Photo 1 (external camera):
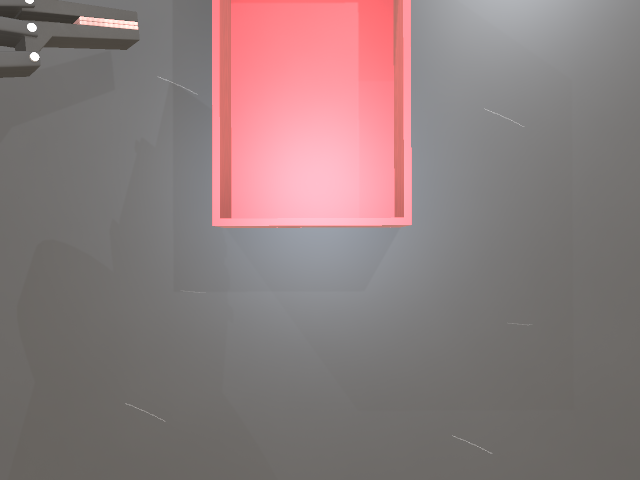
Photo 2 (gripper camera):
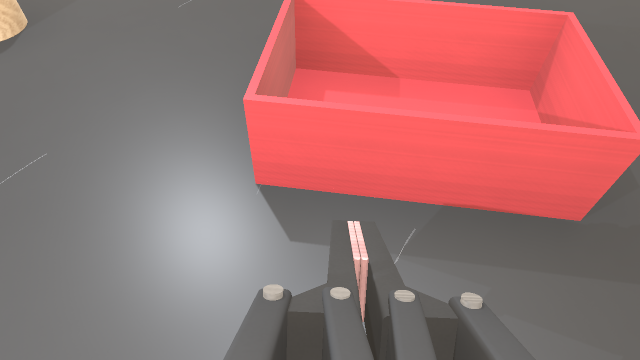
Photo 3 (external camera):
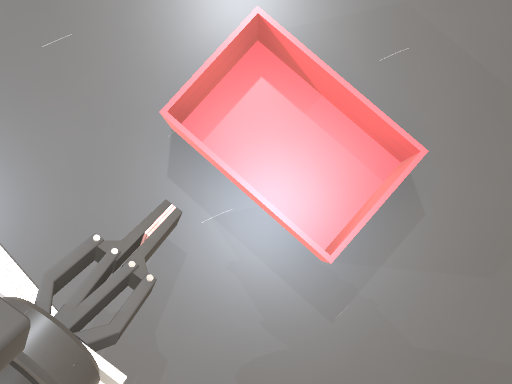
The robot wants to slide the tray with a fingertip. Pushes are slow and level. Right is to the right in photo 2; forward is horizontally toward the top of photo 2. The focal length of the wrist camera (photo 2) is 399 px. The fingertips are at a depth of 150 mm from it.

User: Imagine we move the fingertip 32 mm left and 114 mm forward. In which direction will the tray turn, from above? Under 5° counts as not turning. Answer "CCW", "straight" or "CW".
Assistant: CW

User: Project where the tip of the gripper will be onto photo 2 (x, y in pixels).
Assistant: [284, 70]

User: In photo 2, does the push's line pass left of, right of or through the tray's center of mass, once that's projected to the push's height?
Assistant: Left of it
